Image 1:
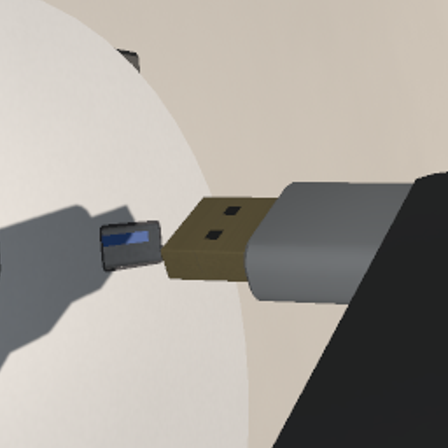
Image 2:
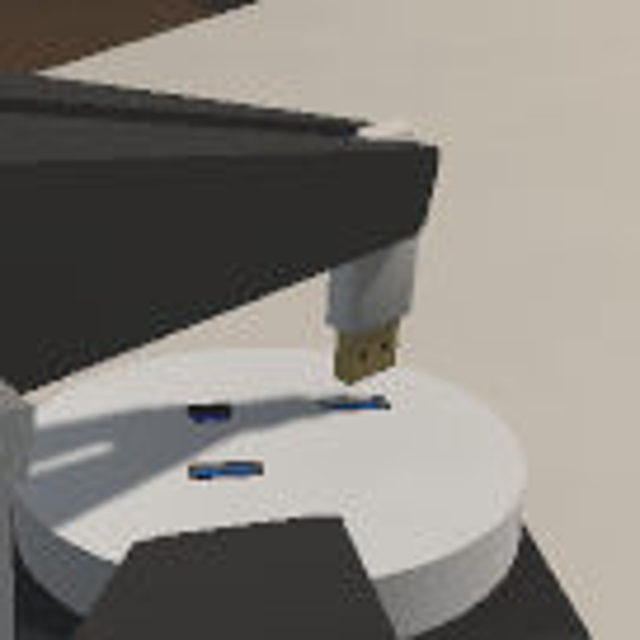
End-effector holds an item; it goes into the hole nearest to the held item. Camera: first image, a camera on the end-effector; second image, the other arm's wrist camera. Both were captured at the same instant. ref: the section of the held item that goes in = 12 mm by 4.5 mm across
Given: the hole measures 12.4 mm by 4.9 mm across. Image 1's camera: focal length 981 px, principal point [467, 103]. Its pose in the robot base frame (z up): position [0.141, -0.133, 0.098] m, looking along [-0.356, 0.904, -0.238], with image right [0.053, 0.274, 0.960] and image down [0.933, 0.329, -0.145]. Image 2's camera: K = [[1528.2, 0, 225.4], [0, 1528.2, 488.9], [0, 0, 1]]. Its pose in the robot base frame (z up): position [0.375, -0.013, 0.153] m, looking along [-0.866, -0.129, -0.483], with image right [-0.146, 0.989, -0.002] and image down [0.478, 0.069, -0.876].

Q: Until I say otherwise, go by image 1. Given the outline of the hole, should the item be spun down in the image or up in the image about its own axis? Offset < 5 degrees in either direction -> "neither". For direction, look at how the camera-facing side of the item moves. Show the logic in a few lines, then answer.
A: Across its leading end, its midline runs from [181, 221] to [190, 251]
Matched to the hole, that would run from [186, 218] to [185, 254]
So it's rolled about 31° down in the image
Answer: up
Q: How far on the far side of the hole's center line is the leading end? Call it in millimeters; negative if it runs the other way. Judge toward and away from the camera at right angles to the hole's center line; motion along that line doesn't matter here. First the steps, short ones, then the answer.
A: Image 1: leading end at [185, 236], hole at [132, 245]
Image 2: leading end at [364, 371], hole at [354, 404]
Let g be the gap along the axis, d the offset away from image 1's camera, and s the offset downward in image 1
s ≈ -0.2 mm
In image 1 it looks 6.4 mm out along the axis: 0.84 g + 0.55 d = 6.4
In image 2 it looks 1.5 mm across the axis (right is positive): 0.98 d + 0.22 s = 1.5
Solving: g = 6.6 mm, d = 1.6 mm
Answer: 1.6
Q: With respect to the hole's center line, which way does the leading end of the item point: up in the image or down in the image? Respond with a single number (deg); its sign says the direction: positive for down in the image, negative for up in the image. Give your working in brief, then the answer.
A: Leading end at [185, 236]
20 mm back along its center line: [334, 240]
If it were straight, that would be at [333, 217]
The difference has a component of 22.6 px down in the image
At about 8.31 px/mm, that's 22.6 / 8.31 = 2.7 mm
Its rear end leans asin(2.7 / 20) = 8° that way, so its leading end points up in the image
Answer: -8
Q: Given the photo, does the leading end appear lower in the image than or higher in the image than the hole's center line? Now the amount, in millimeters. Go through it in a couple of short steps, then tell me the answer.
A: Leading end at [185, 236], hole at [132, 245]
Gap along the axis ≈ 6.6 mm
Pushed straight in, it lands at [140, 242]
Its miss has a component of 1.8 px up in the image
Scale that way ≈ 7.94 px/mm
Offset = 1.8 / 7.94 = 0.2 mm
Answer: higher, 0.2 mm
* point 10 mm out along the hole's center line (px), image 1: [204, 236]
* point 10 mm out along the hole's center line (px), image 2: [356, 356]
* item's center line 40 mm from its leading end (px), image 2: [381, 176]
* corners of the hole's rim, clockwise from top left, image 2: [320, 400], [383, 396], [389, 407], [324, 411]
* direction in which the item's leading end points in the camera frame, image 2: [-0.02, 0.80, 0.60]
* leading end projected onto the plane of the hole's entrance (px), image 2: [362, 403]
